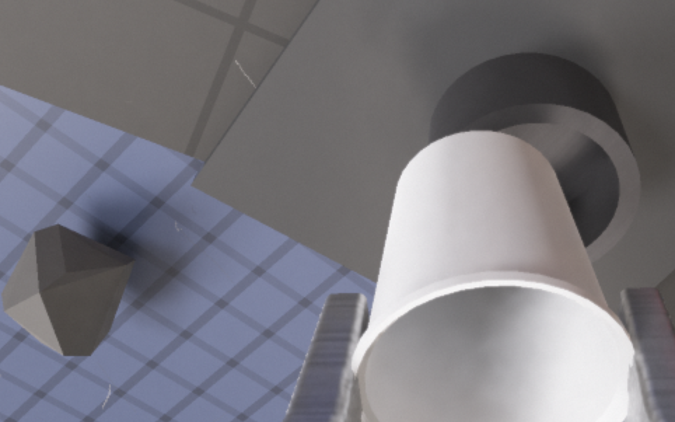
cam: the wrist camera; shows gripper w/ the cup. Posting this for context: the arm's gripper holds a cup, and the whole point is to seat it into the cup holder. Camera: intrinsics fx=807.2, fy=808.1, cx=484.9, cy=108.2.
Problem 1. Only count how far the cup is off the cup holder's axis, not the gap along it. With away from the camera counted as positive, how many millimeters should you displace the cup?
9.3 mm
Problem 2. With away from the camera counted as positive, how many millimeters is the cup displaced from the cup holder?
-9.3 mm
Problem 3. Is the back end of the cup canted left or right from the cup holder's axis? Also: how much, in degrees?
1 degree right
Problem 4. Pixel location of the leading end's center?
(478, 200)
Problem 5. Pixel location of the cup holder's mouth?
(533, 197)
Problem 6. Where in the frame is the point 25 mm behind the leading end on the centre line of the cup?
(484, 279)
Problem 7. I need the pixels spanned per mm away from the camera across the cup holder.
3.5
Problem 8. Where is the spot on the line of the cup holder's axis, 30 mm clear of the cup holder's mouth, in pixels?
(547, 285)
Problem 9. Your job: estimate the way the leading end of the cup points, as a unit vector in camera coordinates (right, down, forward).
[-0.06, -0.50, 0.87]
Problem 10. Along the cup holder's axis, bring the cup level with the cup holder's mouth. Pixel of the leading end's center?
(476, 170)
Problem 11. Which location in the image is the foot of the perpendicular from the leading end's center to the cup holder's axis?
(538, 229)
